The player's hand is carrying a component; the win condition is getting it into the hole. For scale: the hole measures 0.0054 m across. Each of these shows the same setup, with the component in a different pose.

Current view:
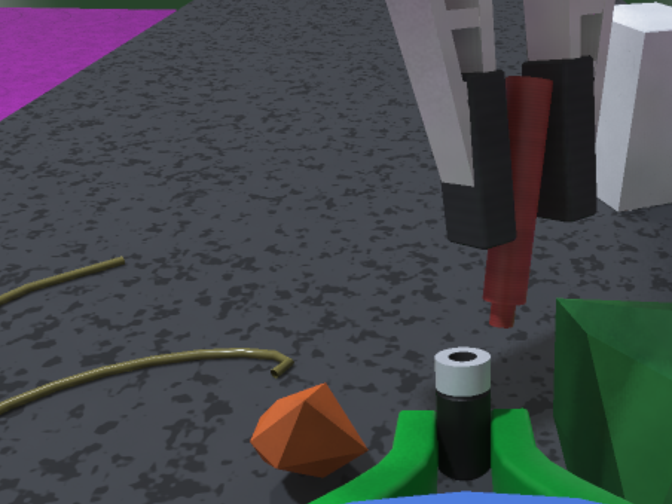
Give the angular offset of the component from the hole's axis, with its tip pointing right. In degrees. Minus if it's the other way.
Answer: -6
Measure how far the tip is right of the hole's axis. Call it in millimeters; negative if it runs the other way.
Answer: 7
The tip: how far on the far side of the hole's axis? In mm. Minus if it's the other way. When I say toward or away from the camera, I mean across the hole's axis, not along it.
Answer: 7
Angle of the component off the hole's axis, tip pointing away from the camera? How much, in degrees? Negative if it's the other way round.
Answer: -5
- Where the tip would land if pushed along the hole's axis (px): (501, 344)
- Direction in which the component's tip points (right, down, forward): [-0.10, 0.95, 0.29]

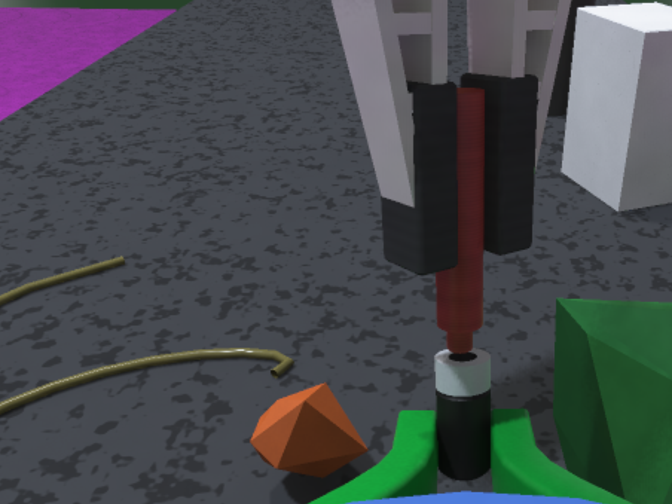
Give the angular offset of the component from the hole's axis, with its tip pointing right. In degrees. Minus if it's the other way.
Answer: -1
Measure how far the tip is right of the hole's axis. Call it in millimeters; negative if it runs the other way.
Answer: 0
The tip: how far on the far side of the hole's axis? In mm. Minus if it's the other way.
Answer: -2
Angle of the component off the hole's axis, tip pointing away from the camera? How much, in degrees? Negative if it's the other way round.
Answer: 6
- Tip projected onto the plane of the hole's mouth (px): (460, 359)
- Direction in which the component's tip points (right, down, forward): [0.00, 0.89, 0.45]

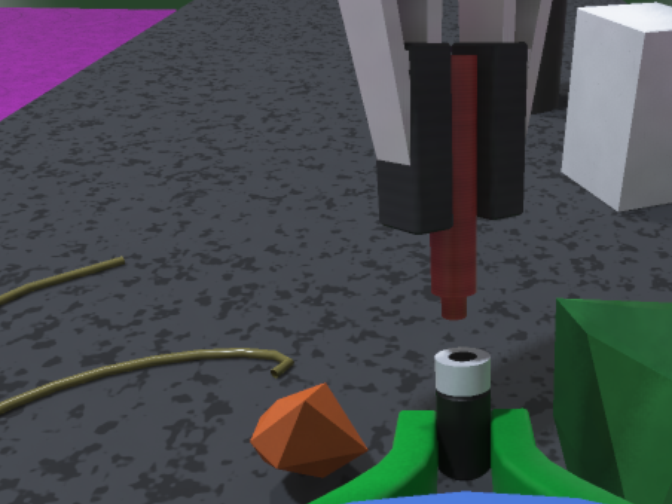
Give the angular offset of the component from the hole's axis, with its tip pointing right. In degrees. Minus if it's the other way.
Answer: 0
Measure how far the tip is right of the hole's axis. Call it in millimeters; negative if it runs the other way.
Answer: -1
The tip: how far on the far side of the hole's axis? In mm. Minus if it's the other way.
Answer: 2
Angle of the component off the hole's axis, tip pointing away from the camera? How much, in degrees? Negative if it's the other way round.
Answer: 3
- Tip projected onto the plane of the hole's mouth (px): (455, 353)
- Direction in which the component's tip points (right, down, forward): [0.01, 0.91, 0.41]
